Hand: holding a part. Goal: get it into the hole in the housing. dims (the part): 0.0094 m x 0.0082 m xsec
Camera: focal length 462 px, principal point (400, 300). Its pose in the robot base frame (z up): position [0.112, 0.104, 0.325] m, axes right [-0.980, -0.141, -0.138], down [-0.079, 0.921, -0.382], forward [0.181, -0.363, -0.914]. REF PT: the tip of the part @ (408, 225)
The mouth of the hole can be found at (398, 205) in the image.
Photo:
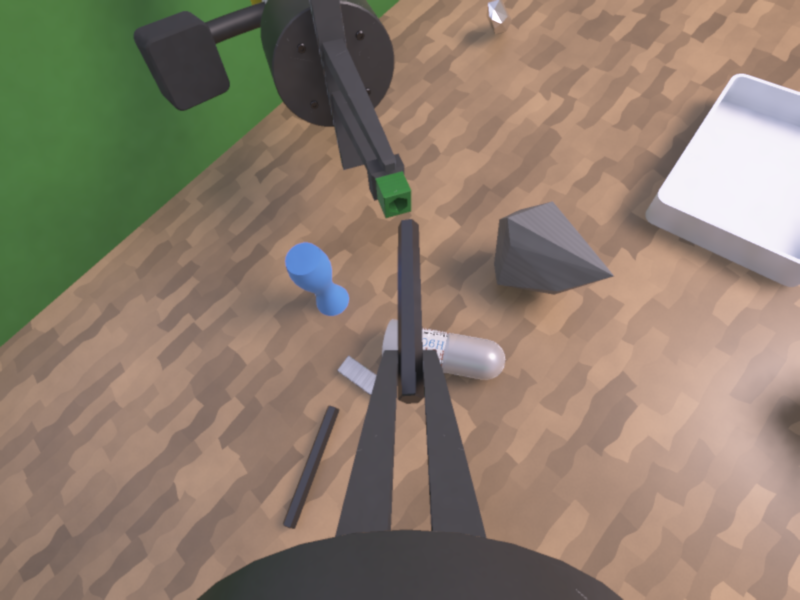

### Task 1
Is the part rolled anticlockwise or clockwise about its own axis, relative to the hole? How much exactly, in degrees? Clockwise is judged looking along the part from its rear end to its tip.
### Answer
clockwise, 21°
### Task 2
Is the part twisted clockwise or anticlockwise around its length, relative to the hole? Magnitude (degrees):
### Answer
clockwise, 21°
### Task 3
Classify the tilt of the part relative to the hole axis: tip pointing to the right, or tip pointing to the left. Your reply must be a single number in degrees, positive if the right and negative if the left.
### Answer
17
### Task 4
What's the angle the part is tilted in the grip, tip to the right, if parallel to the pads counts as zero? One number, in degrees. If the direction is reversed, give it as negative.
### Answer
0
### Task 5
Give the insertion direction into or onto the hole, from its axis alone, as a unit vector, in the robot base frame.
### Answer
[0.46, -0.88, -0.10]
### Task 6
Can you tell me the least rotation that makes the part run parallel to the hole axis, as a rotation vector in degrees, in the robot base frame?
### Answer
[-5, -4, 18]
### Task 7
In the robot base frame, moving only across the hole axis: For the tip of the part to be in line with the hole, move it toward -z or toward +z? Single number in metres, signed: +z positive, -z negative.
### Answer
0.0013
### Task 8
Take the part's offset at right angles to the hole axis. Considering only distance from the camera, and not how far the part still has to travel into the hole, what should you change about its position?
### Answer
Move it closer to the camera
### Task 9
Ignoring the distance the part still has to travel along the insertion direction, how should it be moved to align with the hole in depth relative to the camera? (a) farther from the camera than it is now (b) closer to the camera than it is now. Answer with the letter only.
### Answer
b
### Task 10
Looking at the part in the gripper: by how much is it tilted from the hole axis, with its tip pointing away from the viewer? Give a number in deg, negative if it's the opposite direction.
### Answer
8
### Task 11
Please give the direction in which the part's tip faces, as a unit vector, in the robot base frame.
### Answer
[0.17, -0.97, -0.20]
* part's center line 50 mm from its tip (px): (409, 322)
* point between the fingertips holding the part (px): (410, 355)
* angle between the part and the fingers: 34°
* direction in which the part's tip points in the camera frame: [0.00, -0.83, 0.56]
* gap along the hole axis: 0.0114 m
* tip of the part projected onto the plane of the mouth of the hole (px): (400, 206)
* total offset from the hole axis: 0.0014 m
